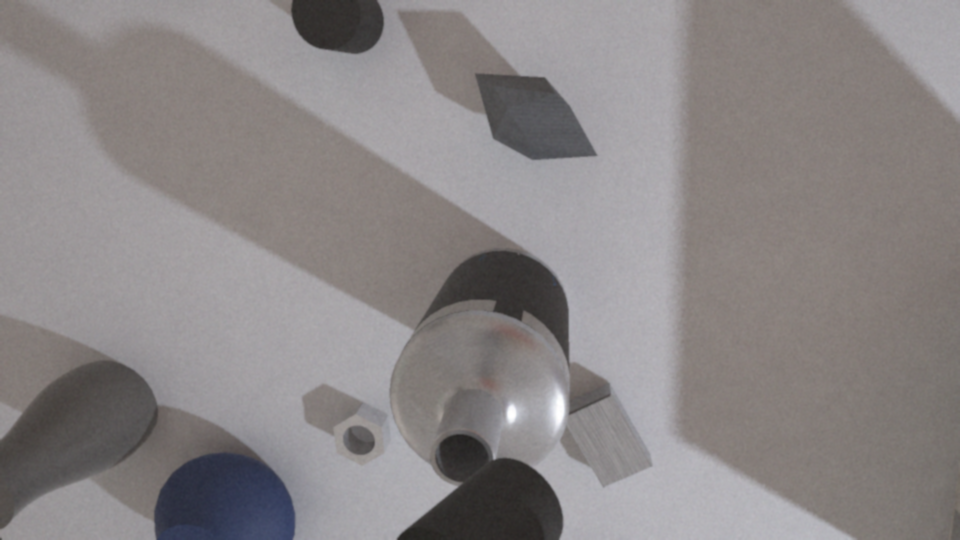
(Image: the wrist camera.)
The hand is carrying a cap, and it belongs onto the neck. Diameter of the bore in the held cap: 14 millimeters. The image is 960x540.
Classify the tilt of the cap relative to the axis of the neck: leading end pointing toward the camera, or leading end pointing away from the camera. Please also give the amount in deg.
toward, 6°
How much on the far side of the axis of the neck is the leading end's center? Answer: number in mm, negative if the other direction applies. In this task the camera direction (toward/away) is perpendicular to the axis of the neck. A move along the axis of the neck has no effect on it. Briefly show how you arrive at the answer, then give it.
Leading end at x=519, y=504, neck at x=461, y=458
Gap along the axis ≈ 7.5 mm
Pushed straight on, it lands at x=521, y=480
Its miss has a component of 8.8 px away from the camera
Scale that way ≈ 4.72 px/mm
Offset = 8.8 / 4.72 = 1.9 mm
=> +1.9
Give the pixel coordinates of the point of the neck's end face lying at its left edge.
x=429, y=451
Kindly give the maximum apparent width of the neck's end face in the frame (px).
66 px
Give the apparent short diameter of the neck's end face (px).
58 px
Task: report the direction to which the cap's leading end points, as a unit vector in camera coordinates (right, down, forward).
[0.56, -0.23, 0.80]
